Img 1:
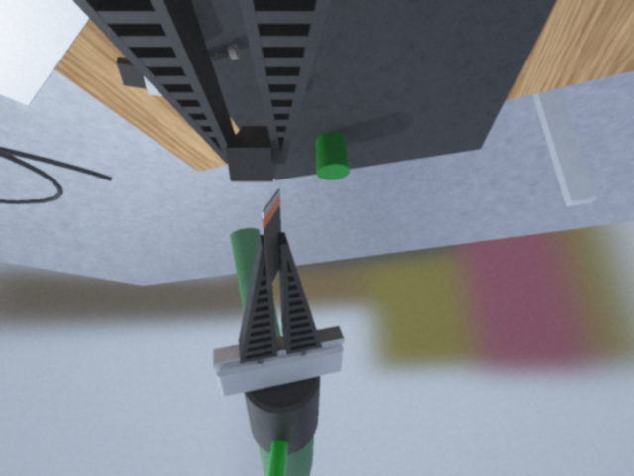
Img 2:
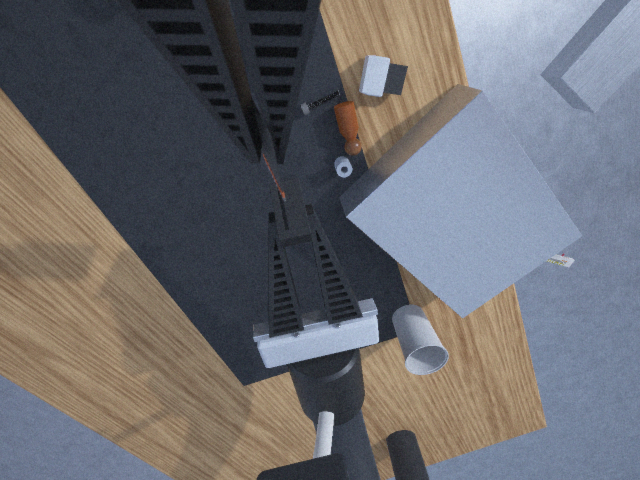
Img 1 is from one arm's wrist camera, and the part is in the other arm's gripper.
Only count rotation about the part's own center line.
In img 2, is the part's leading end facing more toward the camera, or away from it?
Away

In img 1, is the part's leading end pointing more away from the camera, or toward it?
Toward

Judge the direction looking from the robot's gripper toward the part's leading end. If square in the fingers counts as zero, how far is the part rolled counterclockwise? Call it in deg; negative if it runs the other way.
27

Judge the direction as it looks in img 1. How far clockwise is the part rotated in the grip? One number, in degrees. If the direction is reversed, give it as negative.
27

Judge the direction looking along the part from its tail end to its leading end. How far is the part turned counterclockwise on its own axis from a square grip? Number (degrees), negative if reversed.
27
